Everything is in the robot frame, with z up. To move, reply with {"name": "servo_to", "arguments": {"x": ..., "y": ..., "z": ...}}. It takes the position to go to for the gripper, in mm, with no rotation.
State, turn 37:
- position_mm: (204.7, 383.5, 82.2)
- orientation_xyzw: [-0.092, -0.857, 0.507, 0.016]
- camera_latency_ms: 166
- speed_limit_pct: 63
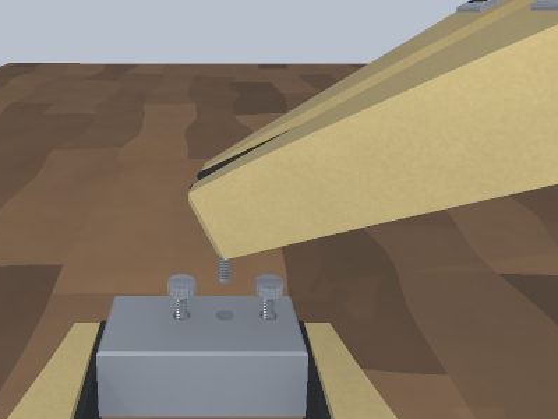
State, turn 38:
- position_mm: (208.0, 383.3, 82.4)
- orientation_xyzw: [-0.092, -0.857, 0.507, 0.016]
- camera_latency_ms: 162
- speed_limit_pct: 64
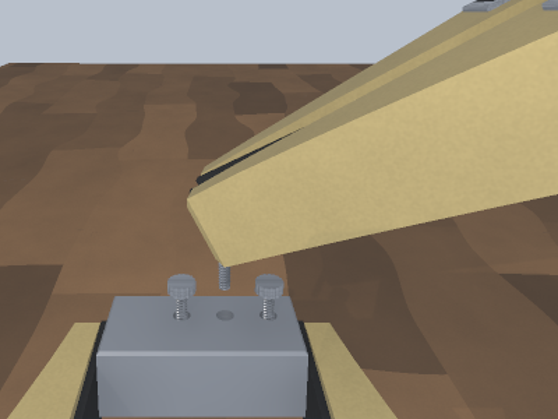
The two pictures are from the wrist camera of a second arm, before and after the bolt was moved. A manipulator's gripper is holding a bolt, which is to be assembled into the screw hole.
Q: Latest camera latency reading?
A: 162 ms

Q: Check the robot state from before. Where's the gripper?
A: (208.0, 383.3, 82.4)
